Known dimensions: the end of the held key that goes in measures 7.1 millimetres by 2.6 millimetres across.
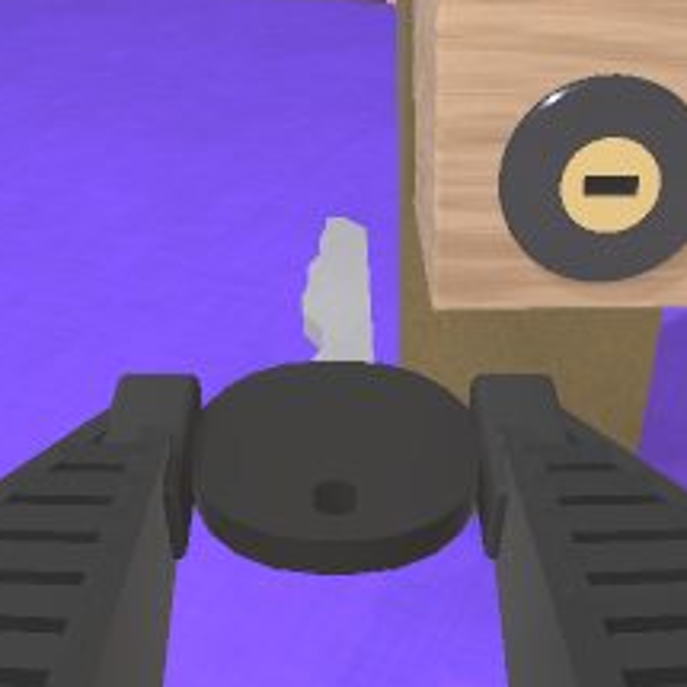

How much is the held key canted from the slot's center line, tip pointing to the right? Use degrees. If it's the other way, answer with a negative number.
0
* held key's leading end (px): (336, 227)
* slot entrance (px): (611, 185)
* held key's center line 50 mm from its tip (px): (335, 501)
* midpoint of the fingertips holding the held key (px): (335, 407)
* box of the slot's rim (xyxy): [582, 175, 639, 196]
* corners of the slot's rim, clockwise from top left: (584, 175), (639, 176), (637, 196), (582, 195)
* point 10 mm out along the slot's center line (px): (631, 219)
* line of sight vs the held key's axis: 25°
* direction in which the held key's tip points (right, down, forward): [0.00, -0.59, 0.81]
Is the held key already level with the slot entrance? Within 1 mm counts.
no
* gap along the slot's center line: 2.6 mm
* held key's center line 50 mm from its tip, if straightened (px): (336, 501)
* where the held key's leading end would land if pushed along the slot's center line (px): (336, 218)
